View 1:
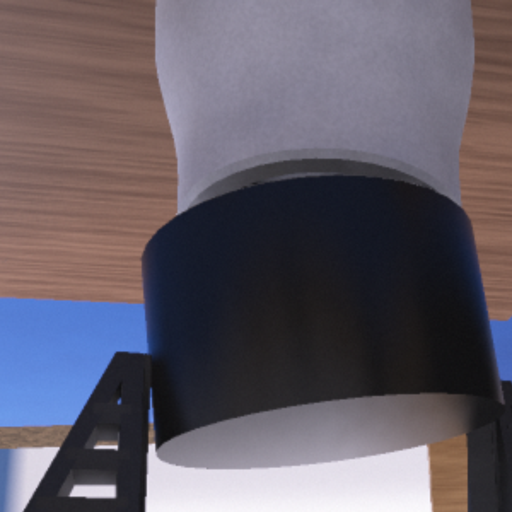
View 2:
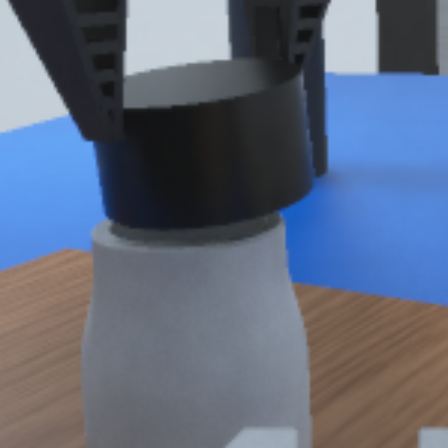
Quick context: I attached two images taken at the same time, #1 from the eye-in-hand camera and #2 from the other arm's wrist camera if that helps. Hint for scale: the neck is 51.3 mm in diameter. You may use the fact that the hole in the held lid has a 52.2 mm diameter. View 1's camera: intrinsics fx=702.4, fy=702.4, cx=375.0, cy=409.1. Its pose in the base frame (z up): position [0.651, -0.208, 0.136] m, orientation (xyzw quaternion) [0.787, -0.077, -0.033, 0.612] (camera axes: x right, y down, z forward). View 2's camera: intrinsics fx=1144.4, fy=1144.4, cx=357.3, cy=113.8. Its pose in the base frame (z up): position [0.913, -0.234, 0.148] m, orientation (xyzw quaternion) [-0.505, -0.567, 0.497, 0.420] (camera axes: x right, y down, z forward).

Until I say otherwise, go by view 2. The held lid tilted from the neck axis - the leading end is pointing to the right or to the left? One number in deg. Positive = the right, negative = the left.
5

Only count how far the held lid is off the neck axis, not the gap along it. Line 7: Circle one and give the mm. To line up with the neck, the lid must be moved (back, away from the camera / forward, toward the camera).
Back, away from the camera, 1.1 mm

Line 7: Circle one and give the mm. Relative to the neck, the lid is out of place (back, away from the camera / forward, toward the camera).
Forward, toward the camera, 1.1 mm

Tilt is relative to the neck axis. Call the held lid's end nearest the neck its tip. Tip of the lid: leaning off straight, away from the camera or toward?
Away

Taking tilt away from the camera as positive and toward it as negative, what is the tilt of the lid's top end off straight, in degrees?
-4°

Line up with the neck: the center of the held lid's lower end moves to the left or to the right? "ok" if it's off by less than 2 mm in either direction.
Left

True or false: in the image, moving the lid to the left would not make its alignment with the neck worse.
True

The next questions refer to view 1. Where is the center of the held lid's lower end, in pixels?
(311, 261)

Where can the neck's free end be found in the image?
(322, 238)

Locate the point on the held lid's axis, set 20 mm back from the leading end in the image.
(325, 373)

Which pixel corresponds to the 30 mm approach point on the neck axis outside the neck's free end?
(326, 396)

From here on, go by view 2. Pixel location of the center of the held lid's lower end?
(210, 195)

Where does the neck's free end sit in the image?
(189, 222)

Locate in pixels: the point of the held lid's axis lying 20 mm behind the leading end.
(200, 122)

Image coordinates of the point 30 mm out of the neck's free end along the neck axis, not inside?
(183, 111)

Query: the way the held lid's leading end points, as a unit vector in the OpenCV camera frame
[0.10, 0.97, 0.23]

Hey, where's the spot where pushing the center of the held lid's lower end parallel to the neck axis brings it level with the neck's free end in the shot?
(211, 222)

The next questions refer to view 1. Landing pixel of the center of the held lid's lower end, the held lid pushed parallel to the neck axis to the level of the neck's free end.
(310, 222)

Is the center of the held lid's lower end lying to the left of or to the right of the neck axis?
Left

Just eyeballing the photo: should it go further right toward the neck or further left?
It should go further right.
